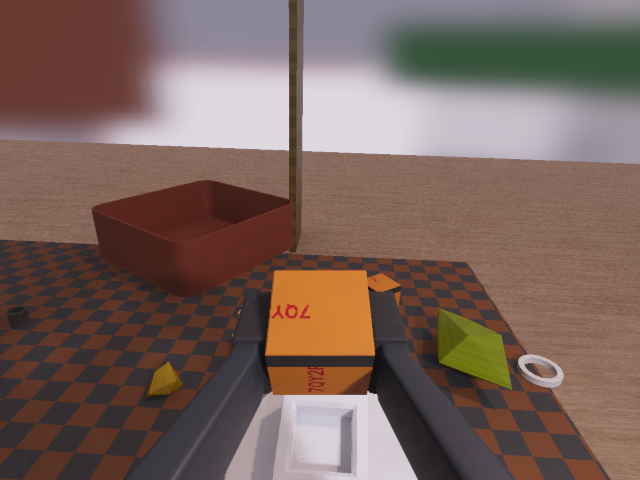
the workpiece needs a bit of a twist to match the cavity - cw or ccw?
cw
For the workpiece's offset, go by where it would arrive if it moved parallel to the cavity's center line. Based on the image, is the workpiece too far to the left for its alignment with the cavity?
Yes
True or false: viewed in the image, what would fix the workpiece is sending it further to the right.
True
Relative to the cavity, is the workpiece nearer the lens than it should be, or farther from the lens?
Nearer
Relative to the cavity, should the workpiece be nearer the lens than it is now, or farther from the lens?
Farther
